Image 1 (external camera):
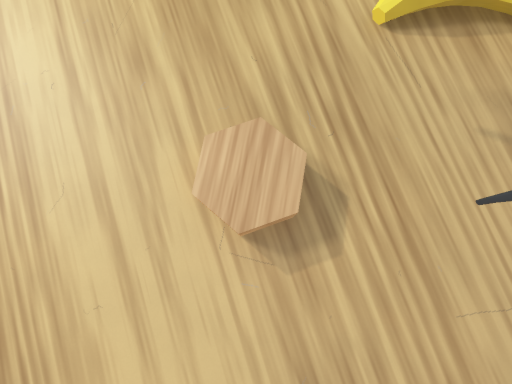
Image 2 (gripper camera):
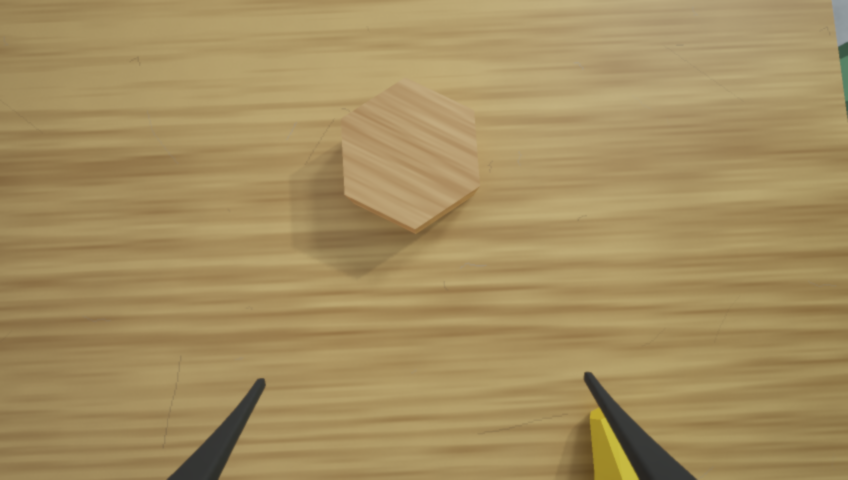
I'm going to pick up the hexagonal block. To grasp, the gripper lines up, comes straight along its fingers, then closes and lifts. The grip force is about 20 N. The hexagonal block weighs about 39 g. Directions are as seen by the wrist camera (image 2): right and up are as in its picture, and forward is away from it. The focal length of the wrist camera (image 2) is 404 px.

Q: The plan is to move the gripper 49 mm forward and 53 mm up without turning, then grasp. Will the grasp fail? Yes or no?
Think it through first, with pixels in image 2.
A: Open fingertips: (308, 228) and (541, 223)
Their height above the table: 10 mm
Way in: clear.
The fingers overlap it by 10 mm from their tips.
They meet a corner or a slope.
That's too steep for friction to hold.
Answer: Yes

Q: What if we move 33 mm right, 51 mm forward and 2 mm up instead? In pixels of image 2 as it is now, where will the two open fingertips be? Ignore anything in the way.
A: (379, 339) and (610, 335)
